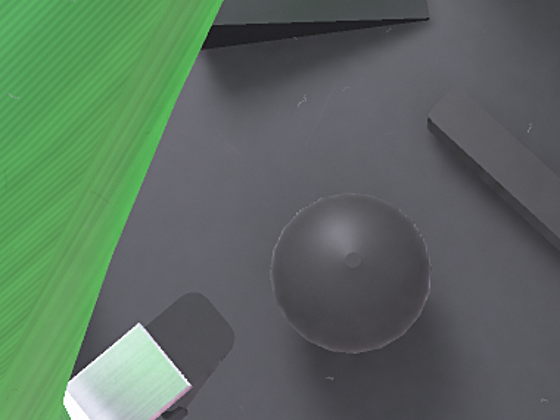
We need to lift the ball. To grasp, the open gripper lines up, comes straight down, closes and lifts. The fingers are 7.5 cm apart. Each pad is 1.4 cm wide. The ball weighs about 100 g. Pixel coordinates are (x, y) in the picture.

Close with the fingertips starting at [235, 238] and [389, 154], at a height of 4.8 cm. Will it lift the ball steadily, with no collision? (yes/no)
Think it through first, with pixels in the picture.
Way in: clear.
The fingers overlap it by 0.7 cm from their tips.
They meet a corner or a slope.
That's too steep for friction to hold.
Answer: no
